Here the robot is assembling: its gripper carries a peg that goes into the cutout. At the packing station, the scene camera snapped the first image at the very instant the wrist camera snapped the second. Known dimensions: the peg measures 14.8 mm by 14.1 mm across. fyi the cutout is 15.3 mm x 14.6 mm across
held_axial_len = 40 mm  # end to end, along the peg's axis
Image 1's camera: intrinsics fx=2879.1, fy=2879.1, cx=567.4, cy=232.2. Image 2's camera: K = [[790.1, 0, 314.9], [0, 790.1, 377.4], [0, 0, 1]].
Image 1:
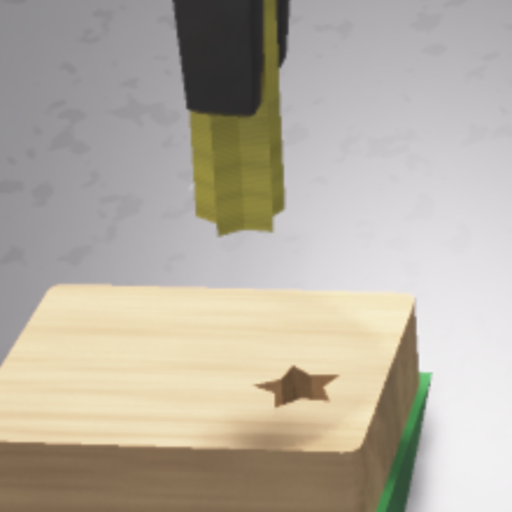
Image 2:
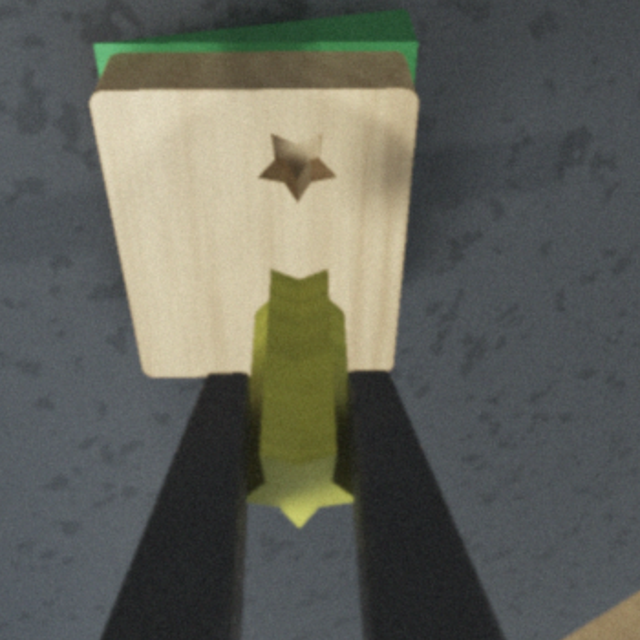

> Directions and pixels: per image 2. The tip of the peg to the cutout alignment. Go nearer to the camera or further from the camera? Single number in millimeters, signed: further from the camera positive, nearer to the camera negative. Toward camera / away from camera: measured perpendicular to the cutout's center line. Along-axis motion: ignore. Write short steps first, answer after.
Image 2: tip at x=299, y=300, cutout at x=297, y=165
Image 1: tip at x=242, y=219, cutout at x=298, y=386
Let g be the gap along the axis, d the offset away from image 2's camera, and s the offset to the right in image 2
s ≈ 0.0 mm
In image 2 it looks 21.1 mm out along the axis: 0.48 g + 0.88 d = 21.1
In image 1 it looks 28.3 mm out along the axis: 0.88 g + 0.11 d - 0.46 s = 28.3
Solving: g = 31.3 mm, d = 6.9 mm
Answer: -6.9

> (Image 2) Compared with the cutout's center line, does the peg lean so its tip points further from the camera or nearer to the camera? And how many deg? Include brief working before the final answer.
If it were straight, the peg would be seen about 38° from end-on
It's seen about 36° from end-on
Its tail end leans 38 - 36 = 2° nearer to the camera, so its tip points further from the camera
Answer: 2 degrees further

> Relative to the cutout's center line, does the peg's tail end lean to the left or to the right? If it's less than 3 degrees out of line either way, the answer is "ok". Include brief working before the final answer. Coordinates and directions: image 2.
Tip at x=299, y=300
30 mm back along its center line: x=299, y=433
If it were straight, that would be at x=302, y=438
The difference has a component of 3.2 px to the left
At about 7.45 px/mm, that's 3.2 / 7.45 = 0.4 mm
Its tail end leans asin(0.4 / 30) = 1° that way, so its tip points to the right
Answer: ok
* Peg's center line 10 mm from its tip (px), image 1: x=239, y=163
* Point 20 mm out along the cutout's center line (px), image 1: x=289, y=280
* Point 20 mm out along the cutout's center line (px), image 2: x=298, y=225
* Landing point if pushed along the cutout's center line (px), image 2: x=297, y=199
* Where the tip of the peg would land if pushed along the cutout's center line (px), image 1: x=257, y=385
